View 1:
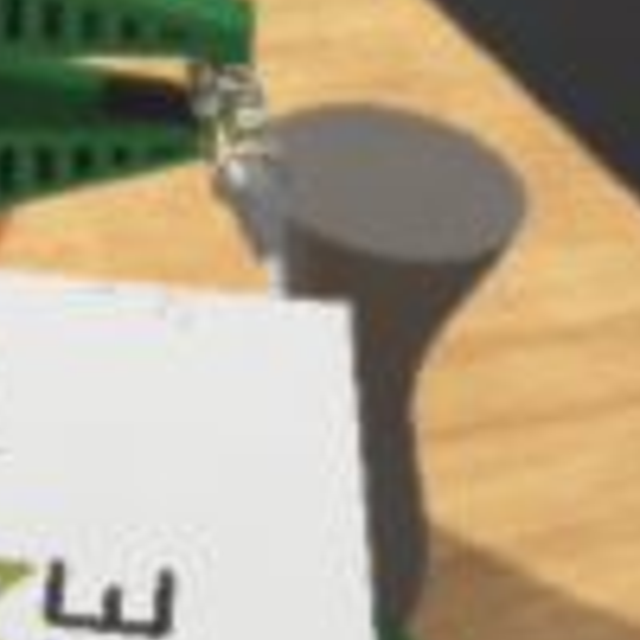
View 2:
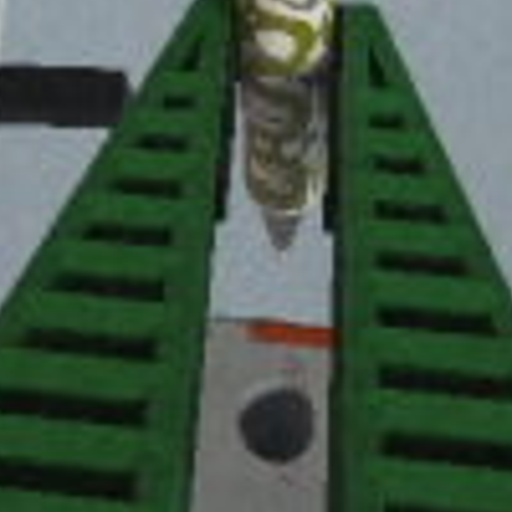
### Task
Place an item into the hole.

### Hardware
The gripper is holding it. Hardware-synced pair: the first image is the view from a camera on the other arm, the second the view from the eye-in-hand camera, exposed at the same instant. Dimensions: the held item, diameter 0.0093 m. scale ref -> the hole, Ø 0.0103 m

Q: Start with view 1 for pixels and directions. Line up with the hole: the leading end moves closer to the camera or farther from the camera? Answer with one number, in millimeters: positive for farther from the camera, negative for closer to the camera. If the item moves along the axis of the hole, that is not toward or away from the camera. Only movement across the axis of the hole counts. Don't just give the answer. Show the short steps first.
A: View 1: leading end at (280, 296), hole at (182, 409)
View 2: leading end at (281, 257), hole at (276, 419)
Let g be the gap along the axis, d the offset away from view 1's camera, and s the offset to the right in view 1
s ≈ 9.9 mm
In view 1 it looks 12.7 mm out along the axis: 0.68 g - 0.73 d + 0.03 s = 12.7
In view 2 it looks -0.8 mm across the axis (right is positive): -1.0 d + 0.07 s = -0.8
Solving: g = 19.8 mm, d = 1.5 mm
Final answer: -1.5
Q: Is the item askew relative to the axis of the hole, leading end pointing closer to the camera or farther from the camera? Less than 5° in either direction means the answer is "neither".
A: neither
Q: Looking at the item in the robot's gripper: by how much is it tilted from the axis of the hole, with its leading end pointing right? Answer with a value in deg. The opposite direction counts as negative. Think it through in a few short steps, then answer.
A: Leading end at (280, 296)
50 mm back along its center line: (220, 68)
If it were straight, that would be at (275, 63)
The difference has a component of 55.4 px left
At about 7.4 px/mm, that's 55.4 / 7.4 = 7.5 mm
Its back end leans asin(7.5 / 50) = 9° that way, so its leading end points right
Final answer: 9
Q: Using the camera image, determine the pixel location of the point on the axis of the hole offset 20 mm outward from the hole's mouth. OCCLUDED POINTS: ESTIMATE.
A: (189, 282)
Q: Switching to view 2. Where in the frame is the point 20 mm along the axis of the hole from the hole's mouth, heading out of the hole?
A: (282, 335)
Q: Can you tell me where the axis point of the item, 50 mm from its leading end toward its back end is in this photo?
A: (284, 49)
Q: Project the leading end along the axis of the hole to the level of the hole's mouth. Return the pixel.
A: (276, 341)
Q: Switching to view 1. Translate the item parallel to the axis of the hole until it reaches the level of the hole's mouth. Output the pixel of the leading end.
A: (283, 424)
